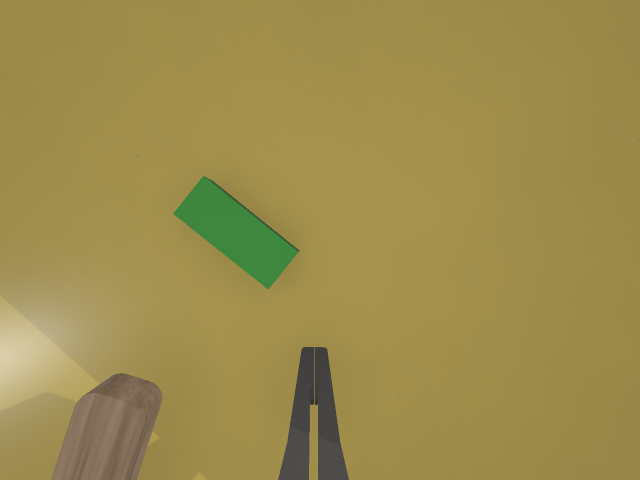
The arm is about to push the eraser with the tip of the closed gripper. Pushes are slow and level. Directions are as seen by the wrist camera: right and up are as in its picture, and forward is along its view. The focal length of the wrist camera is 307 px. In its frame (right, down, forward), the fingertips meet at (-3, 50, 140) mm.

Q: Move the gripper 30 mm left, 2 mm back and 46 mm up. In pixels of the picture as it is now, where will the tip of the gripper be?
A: (248, 249)

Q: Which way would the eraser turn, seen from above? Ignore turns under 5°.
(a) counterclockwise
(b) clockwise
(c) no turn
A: c

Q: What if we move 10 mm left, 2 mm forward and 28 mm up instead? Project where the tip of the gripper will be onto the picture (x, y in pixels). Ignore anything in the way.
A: (292, 287)

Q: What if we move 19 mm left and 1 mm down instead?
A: (272, 351)
